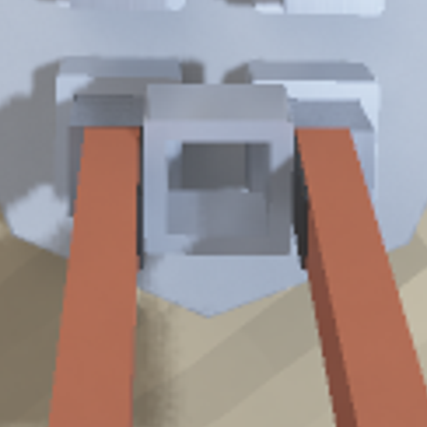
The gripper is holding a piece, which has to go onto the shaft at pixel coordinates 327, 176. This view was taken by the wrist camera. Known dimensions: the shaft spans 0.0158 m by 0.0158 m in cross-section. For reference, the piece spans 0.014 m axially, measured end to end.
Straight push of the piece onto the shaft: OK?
No. Swing the piece's back end 3° to the right and 8° toward the viewer, pivoting on its leading end. Move the piece 16.7 mm to the right and 10.4 mm away from the viewer. Then push it straight on.
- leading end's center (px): [216, 147]
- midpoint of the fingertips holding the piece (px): [216, 159]
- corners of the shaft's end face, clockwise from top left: [281, 129], [375, 131], [372, 222], [278, 220]
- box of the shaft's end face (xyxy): [278, 129, 375, 222]
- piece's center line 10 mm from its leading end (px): [217, 177]
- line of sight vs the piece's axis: 28°
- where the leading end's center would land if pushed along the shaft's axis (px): [215, 143]
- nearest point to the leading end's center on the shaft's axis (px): [328, 180]
